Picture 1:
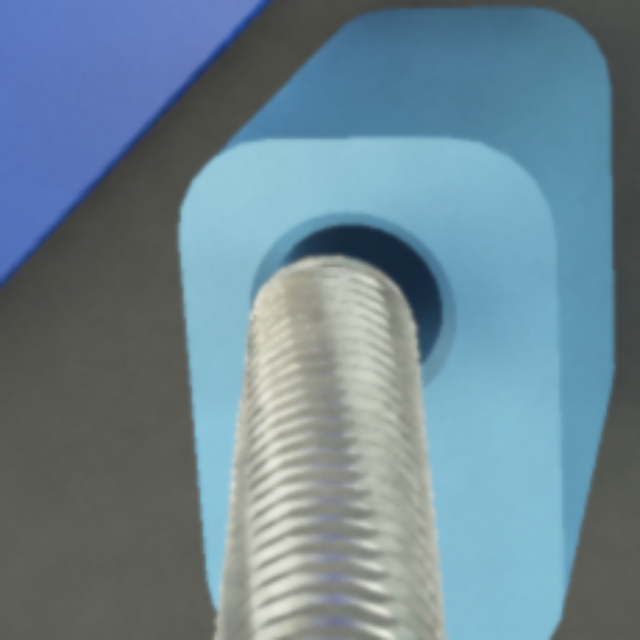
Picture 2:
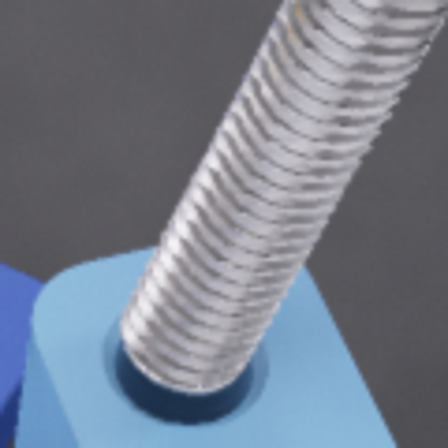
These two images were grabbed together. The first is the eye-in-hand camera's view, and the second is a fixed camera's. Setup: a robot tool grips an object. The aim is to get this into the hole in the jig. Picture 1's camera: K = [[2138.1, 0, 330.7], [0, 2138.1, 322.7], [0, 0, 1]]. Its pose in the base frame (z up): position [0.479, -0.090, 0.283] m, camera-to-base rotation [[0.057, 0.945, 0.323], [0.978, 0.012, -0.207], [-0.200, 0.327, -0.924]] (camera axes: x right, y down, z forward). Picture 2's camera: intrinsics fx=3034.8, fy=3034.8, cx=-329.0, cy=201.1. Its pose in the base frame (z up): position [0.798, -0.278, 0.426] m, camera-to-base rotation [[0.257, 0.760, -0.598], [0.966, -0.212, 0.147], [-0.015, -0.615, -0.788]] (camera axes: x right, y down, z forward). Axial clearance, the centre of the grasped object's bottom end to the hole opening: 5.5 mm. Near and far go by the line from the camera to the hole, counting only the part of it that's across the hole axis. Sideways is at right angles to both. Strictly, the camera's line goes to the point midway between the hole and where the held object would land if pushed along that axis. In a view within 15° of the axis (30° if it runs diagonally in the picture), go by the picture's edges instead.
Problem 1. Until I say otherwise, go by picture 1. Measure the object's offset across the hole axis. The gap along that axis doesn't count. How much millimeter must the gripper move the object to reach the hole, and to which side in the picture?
1 mm to the right

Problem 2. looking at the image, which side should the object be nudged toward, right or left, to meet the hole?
right

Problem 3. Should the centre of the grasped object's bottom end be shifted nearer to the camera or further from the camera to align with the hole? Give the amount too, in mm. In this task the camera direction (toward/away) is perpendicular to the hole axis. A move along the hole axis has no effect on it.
1 mm nearer

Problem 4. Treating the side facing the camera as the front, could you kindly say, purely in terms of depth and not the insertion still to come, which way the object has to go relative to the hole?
Toward the front
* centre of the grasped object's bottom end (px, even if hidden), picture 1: [331, 331]
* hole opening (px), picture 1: [352, 313]
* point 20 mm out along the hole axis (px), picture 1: [318, 371]
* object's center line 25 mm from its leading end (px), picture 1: [331, 417]
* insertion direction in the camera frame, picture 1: [0.20, -0.33, 0.92]
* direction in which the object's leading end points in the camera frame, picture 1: [0.00, -0.36, 0.93]
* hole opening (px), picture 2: [185, 360]
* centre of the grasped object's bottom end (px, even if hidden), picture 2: [180, 343]
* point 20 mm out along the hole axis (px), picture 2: [201, 282]
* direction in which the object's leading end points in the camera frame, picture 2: [-0.19, 0.61, 0.77]
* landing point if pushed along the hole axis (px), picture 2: [176, 364]
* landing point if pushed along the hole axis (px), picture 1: [340, 316]

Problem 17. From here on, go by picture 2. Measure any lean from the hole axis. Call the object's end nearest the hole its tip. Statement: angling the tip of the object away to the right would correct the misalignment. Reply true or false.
true

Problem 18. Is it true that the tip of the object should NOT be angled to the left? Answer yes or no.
yes
